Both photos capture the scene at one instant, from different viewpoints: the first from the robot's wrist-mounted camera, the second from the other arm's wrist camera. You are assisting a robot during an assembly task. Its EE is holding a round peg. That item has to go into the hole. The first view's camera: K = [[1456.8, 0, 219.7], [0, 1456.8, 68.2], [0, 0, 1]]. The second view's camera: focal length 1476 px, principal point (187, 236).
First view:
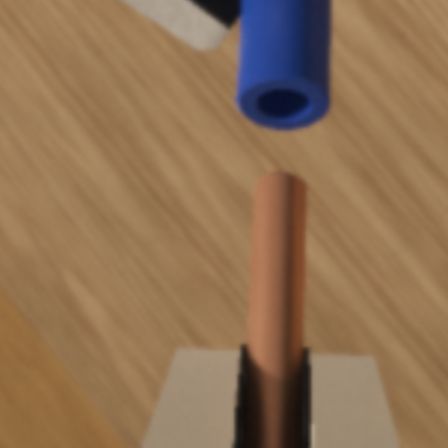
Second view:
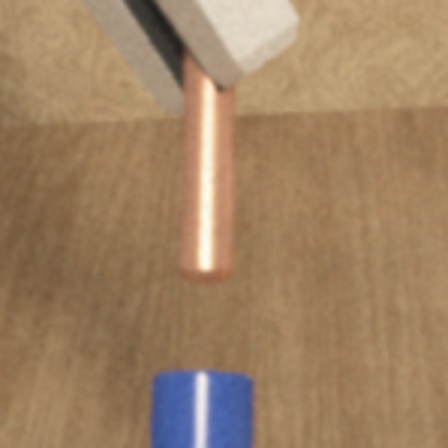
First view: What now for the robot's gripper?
It's lined up and straight, so slide it straight in.
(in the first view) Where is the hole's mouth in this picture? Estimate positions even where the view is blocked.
(283, 105)
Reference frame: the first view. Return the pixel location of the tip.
(280, 181)
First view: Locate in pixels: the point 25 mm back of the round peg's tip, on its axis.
(273, 401)
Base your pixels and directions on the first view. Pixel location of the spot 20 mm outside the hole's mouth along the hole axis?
(278, 265)
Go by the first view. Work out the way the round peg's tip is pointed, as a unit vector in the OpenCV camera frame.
[0.05, -0.80, 0.60]
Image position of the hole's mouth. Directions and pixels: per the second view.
(203, 376)
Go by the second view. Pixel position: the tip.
(205, 280)
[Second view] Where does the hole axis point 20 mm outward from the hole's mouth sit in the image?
(207, 184)
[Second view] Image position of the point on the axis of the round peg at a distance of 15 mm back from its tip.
(208, 139)
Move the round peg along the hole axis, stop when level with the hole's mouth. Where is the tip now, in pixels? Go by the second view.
(203, 376)
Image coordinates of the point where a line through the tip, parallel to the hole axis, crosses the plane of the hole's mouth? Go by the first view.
(283, 105)
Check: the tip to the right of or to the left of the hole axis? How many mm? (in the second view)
0.0 mm
